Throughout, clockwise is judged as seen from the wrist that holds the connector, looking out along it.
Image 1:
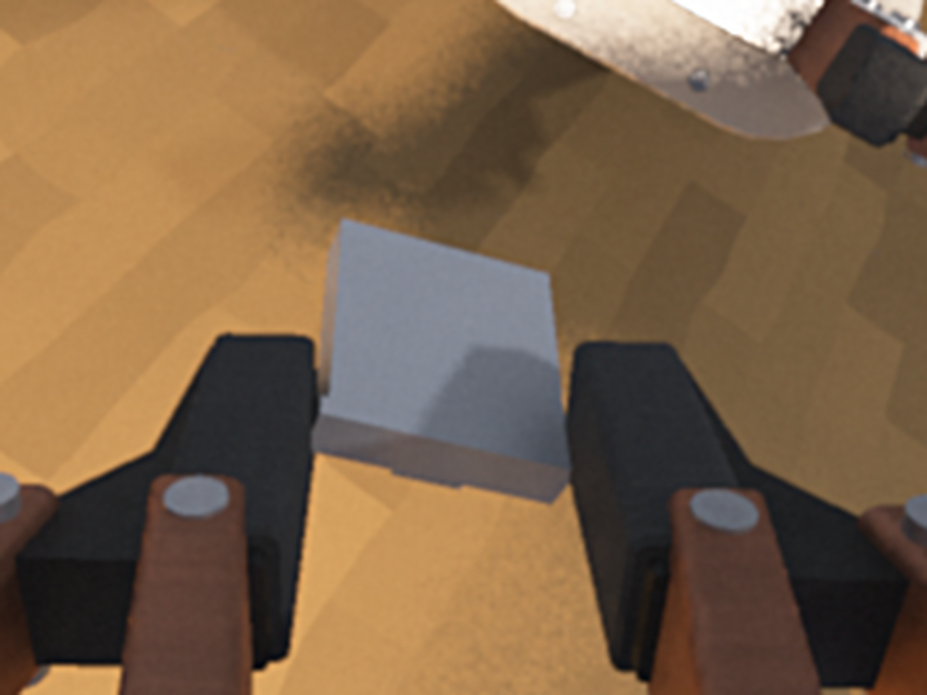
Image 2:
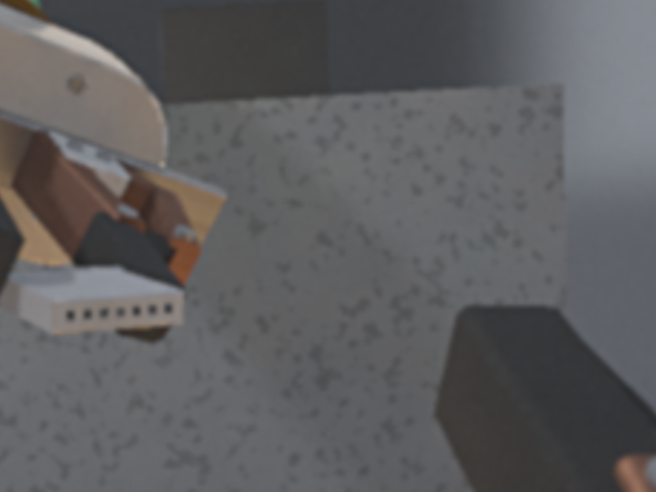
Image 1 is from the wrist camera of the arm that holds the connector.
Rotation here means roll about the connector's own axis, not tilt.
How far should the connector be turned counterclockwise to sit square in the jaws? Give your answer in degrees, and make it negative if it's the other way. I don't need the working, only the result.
18
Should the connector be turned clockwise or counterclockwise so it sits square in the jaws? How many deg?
Counterclockwise, 18°
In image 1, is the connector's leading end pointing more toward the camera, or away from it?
Away
